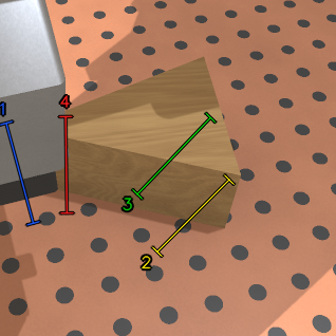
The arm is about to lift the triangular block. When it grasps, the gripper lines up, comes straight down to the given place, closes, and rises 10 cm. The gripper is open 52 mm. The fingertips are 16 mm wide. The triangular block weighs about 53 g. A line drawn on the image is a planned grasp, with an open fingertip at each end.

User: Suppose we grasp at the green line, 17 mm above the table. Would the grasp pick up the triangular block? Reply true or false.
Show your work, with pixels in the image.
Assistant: Open fingertips: [137, 194] and [210, 117]
Way in: a finger hits the triangular block at [199, 74].
Answer: false
